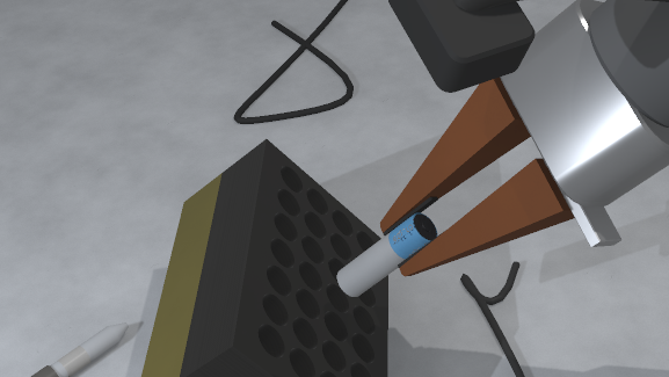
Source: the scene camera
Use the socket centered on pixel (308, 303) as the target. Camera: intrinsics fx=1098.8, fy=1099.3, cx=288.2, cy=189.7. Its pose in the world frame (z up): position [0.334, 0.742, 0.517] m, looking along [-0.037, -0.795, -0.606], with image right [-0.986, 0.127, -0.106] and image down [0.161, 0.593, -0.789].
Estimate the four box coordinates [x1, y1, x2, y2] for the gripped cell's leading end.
[336, 269, 361, 297]
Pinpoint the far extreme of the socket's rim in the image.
(315, 299)
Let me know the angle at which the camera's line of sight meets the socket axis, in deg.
59°
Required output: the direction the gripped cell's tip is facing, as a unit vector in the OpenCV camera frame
[-0.60, 0.52, 0.61]
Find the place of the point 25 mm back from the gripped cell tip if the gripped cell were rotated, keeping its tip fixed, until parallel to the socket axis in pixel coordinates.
(381, 262)
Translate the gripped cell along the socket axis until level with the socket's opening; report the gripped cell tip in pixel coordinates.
(317, 303)
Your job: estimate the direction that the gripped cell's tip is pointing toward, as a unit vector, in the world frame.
[0.65, -0.25, -0.71]
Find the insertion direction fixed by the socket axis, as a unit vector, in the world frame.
[0.77, -0.16, -0.62]
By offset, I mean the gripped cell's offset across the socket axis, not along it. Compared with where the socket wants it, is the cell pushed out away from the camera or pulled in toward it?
Pushed out
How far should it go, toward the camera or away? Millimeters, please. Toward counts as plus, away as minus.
+9.7 mm
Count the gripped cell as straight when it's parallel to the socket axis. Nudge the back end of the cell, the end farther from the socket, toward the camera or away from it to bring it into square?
Away from it
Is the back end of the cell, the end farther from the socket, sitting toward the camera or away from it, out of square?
Toward the camera
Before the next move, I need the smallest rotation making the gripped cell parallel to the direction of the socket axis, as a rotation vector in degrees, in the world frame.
[2, -8, 5]
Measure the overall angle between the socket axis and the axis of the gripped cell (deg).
10°
